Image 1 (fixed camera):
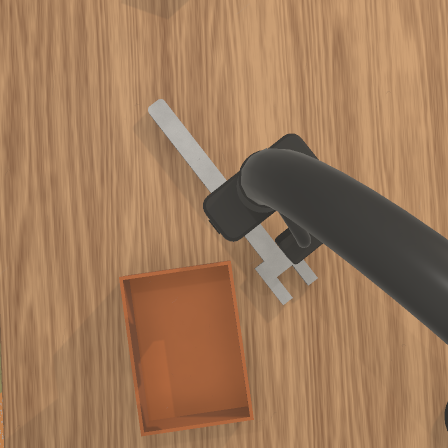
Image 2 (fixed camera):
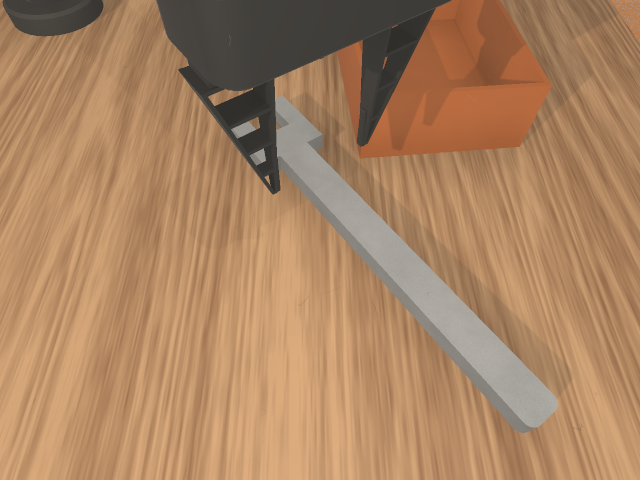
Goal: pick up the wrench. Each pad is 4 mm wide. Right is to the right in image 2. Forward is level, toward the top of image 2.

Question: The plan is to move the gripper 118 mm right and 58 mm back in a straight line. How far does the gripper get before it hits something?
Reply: All the way
